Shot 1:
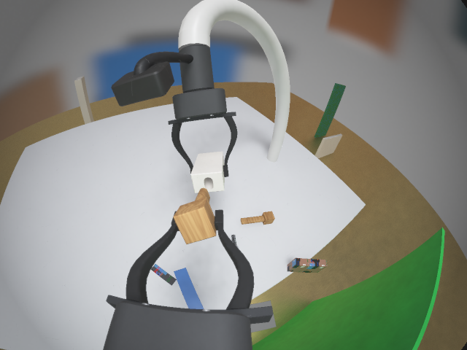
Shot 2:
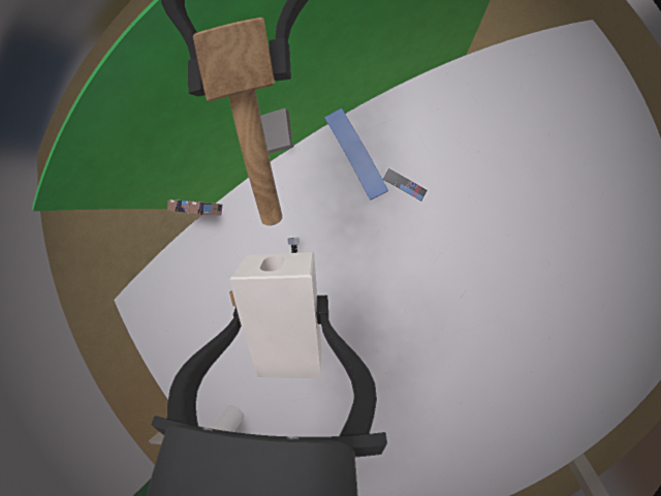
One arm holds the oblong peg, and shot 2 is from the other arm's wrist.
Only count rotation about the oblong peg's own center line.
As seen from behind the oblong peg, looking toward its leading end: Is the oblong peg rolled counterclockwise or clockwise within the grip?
Counterclockwise
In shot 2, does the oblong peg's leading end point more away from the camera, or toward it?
Away
